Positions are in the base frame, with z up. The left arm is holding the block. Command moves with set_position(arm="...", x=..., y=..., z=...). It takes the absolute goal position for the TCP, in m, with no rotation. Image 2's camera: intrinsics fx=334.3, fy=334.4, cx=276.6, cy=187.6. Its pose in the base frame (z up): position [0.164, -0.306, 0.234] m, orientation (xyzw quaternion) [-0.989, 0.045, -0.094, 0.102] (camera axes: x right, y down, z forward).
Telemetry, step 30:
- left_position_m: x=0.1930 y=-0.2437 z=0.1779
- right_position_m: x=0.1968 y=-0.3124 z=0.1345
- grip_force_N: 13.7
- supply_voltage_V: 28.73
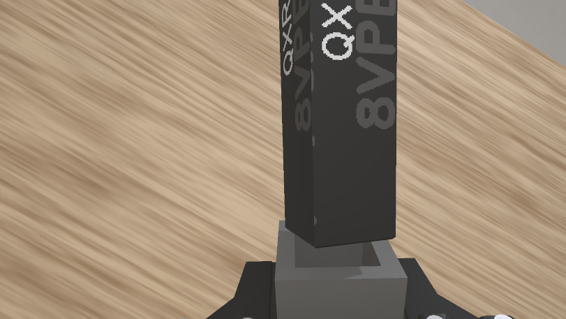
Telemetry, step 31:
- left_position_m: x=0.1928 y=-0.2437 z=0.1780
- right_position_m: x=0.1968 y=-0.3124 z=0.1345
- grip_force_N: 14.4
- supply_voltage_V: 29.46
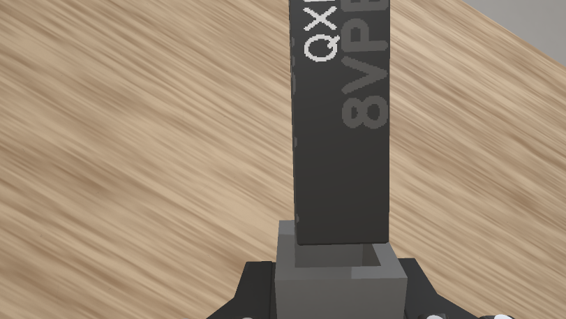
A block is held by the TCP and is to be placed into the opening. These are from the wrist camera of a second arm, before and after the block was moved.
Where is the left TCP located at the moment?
x=0.1928 y=-0.2437 z=0.1780
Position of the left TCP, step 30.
x=0.1930 y=-0.2437 z=0.1779
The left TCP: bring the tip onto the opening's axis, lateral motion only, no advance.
set_position(arm="left", x=0.1942, y=-0.2405, z=0.1732)
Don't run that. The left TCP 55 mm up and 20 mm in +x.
set_position(arm="left", x=0.2128, y=-0.2437, z=0.2330)
